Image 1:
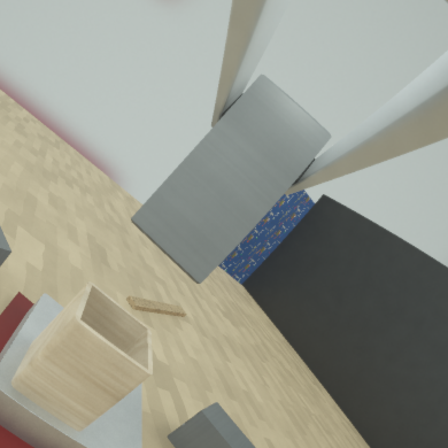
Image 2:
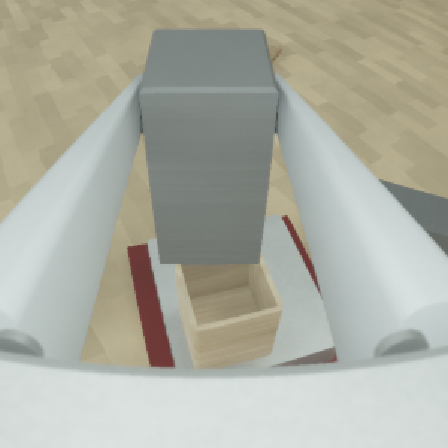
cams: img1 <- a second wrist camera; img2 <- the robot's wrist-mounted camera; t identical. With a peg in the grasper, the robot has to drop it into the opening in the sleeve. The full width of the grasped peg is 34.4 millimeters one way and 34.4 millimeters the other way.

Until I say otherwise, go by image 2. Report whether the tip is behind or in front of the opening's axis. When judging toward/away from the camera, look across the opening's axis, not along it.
In front
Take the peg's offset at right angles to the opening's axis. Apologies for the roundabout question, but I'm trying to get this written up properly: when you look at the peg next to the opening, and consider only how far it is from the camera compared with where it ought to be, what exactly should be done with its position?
Move it farther from the camera
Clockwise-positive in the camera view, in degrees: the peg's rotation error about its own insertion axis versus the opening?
15°
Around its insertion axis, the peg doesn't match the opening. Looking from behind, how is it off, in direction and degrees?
Clockwise by 15°
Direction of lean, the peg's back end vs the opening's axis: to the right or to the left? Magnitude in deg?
0°
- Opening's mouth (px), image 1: (118, 325)
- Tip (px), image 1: (169, 247)
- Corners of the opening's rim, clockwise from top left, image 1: (92, 285), (147, 328), (148, 370), (80, 319)
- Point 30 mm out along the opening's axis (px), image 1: (165, 277)
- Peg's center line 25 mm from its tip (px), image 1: (211, 202)
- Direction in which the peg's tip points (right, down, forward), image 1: [-0.66, 0.74, 0.14]
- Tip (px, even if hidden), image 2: (209, 229)
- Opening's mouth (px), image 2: (226, 283)
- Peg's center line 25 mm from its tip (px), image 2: (209, 181)
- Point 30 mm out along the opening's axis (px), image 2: (228, 242)
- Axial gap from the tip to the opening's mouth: 40.6 mm
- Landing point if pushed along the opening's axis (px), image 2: (209, 287)
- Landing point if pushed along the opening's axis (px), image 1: (104, 314)
